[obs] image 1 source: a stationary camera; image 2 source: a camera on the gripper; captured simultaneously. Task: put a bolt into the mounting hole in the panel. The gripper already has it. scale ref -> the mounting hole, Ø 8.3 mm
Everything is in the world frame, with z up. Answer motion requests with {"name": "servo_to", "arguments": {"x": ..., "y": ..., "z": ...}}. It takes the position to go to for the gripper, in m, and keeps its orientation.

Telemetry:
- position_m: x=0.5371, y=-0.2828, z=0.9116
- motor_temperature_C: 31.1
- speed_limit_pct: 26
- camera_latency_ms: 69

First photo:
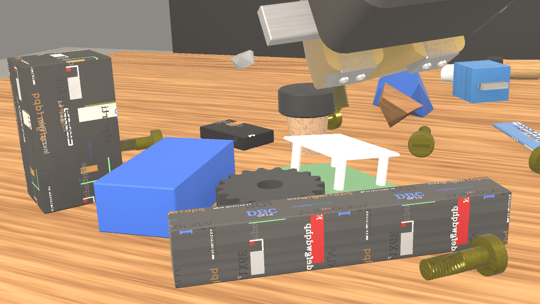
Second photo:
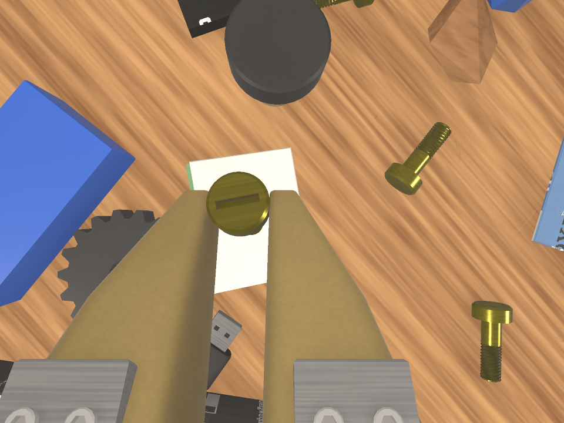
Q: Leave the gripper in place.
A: {"name": "servo_to", "arguments": {"x": 0.5371, "y": -0.2828, "z": 0.9116}}

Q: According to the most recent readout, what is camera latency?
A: 69 ms
